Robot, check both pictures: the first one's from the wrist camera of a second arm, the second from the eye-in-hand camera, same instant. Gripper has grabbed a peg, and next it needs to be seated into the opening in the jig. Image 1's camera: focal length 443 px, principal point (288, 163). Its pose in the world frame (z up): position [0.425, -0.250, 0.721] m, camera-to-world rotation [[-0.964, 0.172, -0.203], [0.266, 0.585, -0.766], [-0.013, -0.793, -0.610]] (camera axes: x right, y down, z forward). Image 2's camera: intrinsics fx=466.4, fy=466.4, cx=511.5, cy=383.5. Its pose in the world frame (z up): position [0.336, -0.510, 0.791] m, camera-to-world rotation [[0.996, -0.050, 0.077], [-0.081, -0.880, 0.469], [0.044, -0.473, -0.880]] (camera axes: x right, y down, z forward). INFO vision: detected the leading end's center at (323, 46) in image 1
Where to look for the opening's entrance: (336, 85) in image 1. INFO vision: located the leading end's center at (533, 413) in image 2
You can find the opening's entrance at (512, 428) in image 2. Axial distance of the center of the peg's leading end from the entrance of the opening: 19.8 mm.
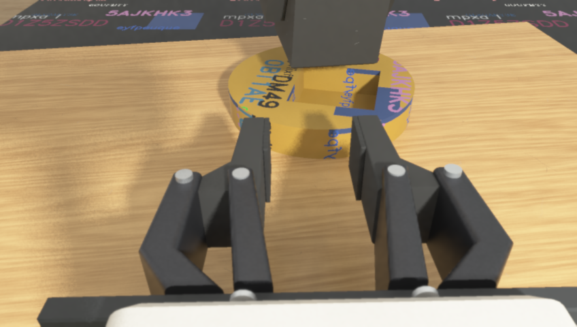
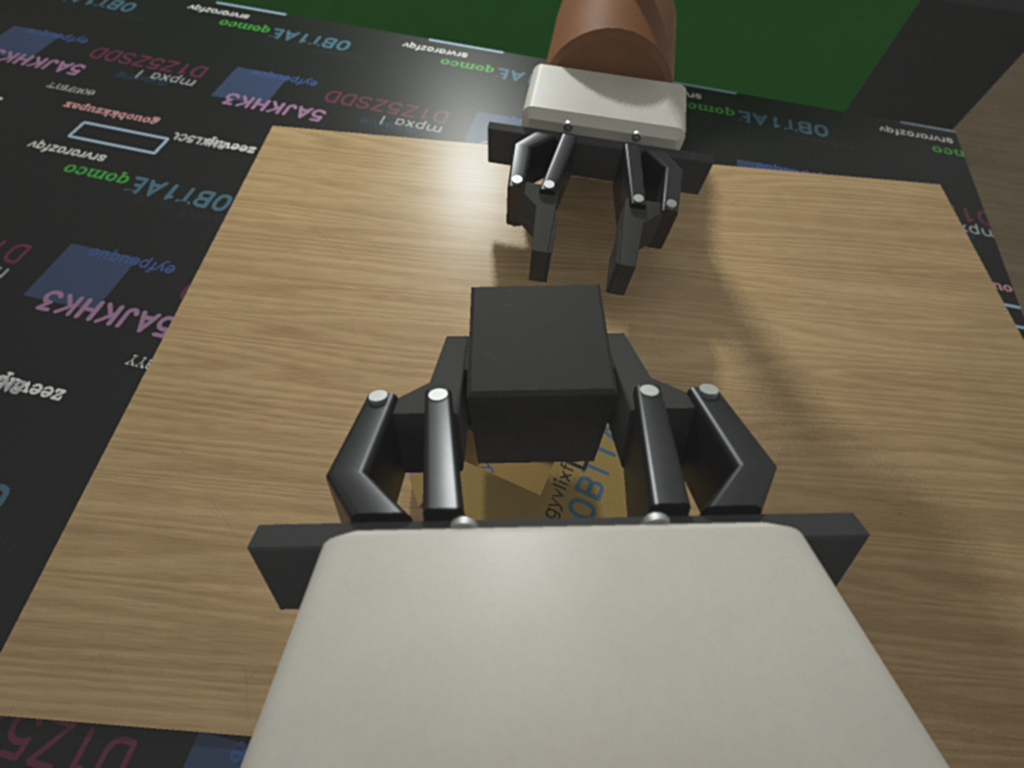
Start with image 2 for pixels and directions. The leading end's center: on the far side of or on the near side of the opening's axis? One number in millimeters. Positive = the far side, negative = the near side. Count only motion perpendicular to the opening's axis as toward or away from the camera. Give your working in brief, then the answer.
Image 2: leading end at (533, 413), opening at (512, 428)
Image 1: leading end at (323, 46), opening at (336, 85)
Let g be the gap along the axis, d the offset away from image 2's camera, and s the offset to the right in image 2
s ≈ 7.0 mm
In image 2 it looks 6.3 mm out along the axis: 0.39 g + 0.92 d - 0.04 s = 6.3
In image 1 it looks 17.7 mm out along the axis: 0.89 g - 0.46 d - 0.07 s = 17.7
Solving: g = 19.8 mm, d = -1.2 mm
Answer: -1.2

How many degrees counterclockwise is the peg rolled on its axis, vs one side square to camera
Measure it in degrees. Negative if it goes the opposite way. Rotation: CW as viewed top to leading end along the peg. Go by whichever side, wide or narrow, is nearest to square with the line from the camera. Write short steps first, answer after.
Across its leading end, its midline runs from (482, 414) to (584, 412)
Square to the camera, that would run from (483, 410) to (584, 416)
So it's rolled about 6° counterclockwise
Answer: 6

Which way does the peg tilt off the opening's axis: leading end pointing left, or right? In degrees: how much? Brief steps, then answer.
Leading end at (533, 413)
30 mm back along its center line: (536, 367)
If it were straight, that would be at (541, 373)
The difference has a component of 6.0 px left
At about 3.2 px/mm, that's 6.0 / 3.2 = 1.9 mm
Its top leans asin(1.9 / 30) = 4° that way, so its leading end points right
Answer: right, 4 degrees

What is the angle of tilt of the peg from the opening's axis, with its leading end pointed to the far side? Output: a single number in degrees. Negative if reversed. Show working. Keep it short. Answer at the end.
If it were straight, the peg would be seen about 25° from end-on
It's seen about 29° from end-on
Its top leans 29 - 25 = 4° to the far side, so its leading end points to the near side
Answer: -4

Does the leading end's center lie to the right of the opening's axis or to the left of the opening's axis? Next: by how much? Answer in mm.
right, 7.0 mm

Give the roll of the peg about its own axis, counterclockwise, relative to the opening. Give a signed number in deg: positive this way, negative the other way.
25

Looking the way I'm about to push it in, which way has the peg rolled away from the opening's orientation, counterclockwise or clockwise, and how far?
Counterclockwise, 25°.
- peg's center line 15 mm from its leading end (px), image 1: (326, 16)
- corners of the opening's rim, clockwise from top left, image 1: (303, 64), (380, 70), (374, 110), (286, 101)
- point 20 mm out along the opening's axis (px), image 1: (338, 47)
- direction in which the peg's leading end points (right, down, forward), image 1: [-0.05, 0.75, 0.66]
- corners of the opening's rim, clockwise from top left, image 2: (488, 369), (577, 406), (540, 495), (443, 451)
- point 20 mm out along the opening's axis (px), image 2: (515, 407)
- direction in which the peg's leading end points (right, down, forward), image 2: [0.01, 0.54, 0.84]
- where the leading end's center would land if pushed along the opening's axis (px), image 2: (529, 433)
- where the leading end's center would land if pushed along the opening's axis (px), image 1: (321, 84)
